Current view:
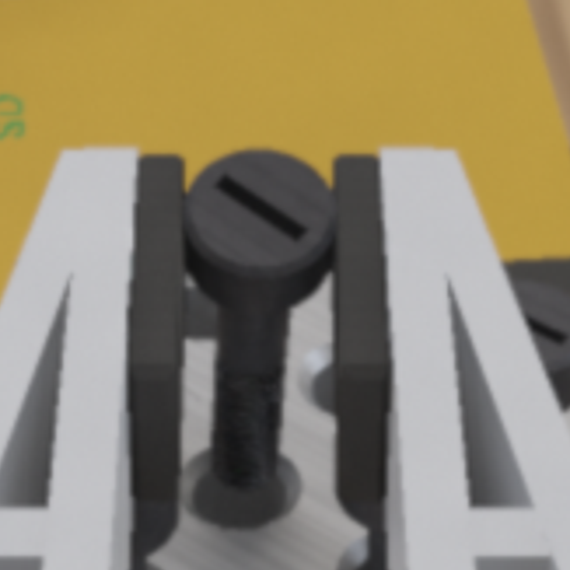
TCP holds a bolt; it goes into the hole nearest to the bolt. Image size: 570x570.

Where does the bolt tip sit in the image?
[244, 462]

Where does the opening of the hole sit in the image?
[239, 485]

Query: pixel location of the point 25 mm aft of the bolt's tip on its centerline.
[259, 218]

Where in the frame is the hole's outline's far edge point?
[239, 451]

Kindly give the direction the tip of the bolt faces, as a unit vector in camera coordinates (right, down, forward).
[-0.04, 0.58, 0.81]

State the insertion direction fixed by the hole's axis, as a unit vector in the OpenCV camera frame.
[0.00, 0.80, 0.60]

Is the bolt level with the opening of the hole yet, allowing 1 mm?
yes

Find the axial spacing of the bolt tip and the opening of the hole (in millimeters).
0.7 mm

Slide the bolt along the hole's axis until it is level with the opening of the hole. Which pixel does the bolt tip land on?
[244, 470]

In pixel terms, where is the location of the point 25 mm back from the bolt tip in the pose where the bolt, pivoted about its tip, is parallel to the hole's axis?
[242, 107]

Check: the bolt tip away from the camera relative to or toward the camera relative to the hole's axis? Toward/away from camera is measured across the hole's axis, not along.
away

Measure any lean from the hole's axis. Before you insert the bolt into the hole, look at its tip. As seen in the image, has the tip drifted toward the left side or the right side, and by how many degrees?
The left side, 2 degrees

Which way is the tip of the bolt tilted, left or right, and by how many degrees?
Left, 2 degrees

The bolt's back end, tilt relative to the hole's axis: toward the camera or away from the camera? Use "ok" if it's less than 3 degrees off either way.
toward

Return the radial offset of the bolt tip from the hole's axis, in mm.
1.2 mm
